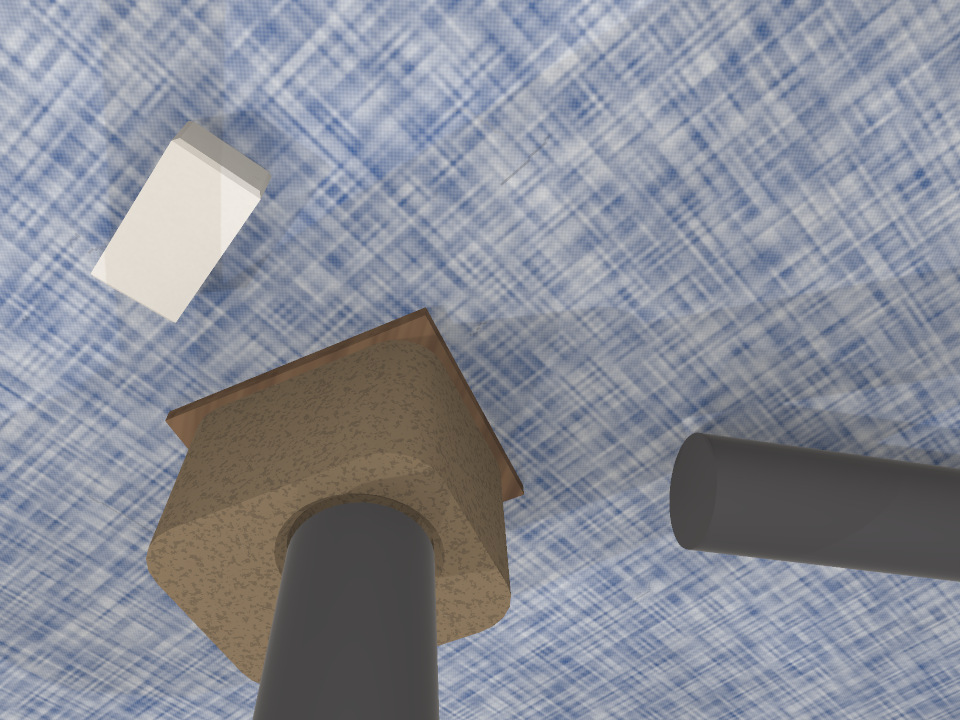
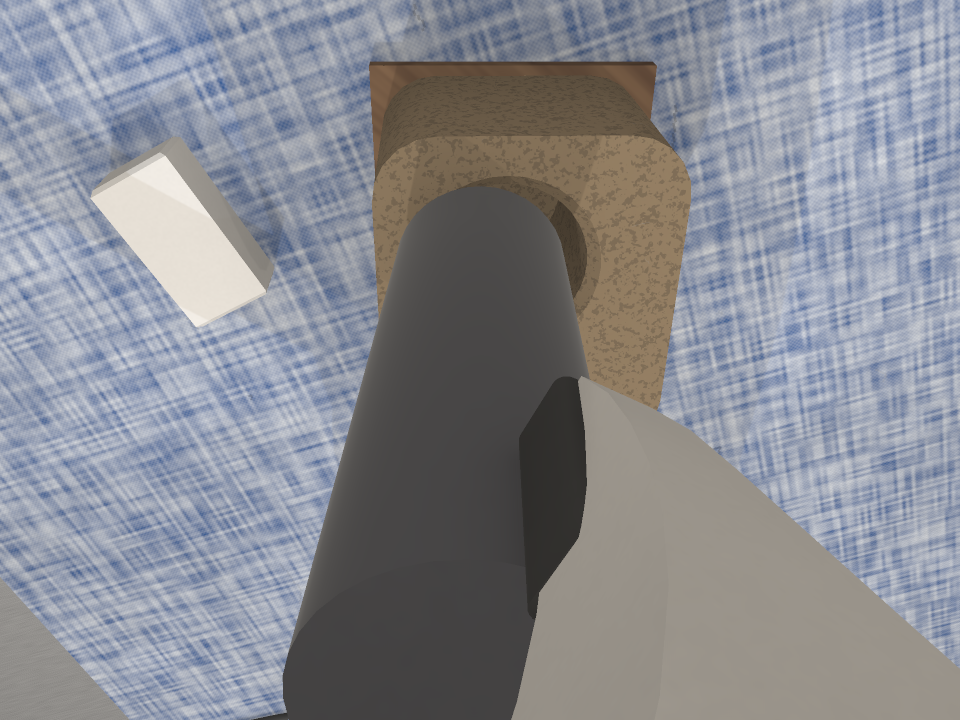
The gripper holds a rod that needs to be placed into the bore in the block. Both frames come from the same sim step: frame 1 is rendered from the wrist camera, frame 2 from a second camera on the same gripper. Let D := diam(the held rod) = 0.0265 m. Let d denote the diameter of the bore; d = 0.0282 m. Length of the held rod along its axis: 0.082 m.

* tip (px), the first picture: (361, 561)
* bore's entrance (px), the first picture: (360, 557)
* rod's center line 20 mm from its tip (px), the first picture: (353, 646)
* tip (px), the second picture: (480, 268)
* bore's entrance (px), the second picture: (505, 268)
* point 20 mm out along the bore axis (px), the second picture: (516, 328)
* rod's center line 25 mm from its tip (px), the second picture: (478, 340)
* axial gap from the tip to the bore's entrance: 6 mm
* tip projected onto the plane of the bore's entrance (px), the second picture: (478, 251)
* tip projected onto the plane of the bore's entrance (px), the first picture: (364, 536)
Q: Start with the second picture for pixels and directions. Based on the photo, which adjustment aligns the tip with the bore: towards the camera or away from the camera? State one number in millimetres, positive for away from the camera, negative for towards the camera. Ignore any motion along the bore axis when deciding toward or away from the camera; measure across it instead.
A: 4
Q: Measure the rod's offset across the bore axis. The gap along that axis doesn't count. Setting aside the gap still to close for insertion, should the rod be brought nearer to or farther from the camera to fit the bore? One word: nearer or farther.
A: farther
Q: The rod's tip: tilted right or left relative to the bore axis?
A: right
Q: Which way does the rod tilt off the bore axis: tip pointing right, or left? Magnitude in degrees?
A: 3 deg right
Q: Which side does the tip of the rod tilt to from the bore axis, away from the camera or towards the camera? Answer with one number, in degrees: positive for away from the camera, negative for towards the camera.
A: 4
